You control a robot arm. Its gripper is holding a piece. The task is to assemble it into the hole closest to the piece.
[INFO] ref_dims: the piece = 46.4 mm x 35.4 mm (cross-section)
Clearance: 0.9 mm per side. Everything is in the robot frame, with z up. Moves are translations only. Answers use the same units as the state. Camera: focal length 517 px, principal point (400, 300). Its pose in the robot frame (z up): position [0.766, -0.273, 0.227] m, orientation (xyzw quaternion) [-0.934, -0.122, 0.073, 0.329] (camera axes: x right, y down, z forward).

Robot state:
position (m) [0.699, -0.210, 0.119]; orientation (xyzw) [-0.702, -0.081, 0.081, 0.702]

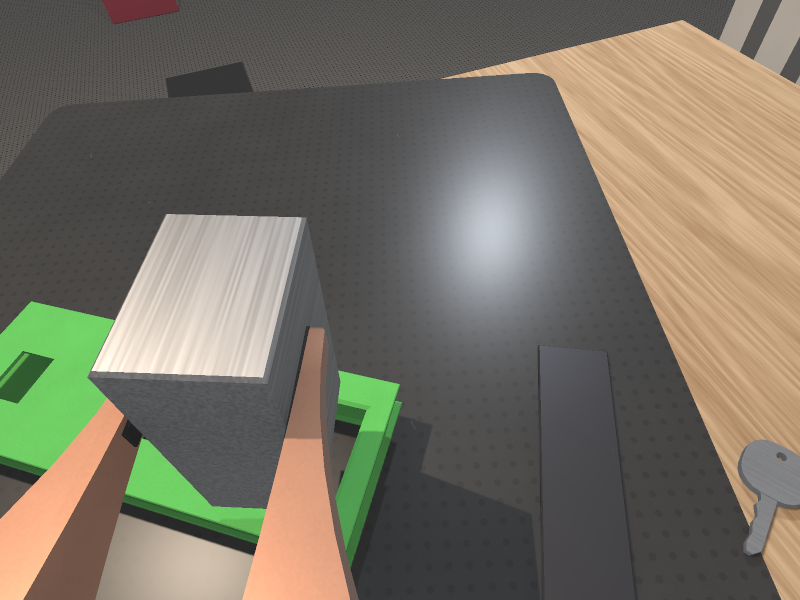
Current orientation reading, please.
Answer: [-0.702, -0.081, 0.081, 0.702]
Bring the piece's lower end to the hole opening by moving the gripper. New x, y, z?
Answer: [0.697, -0.202, 0.089]
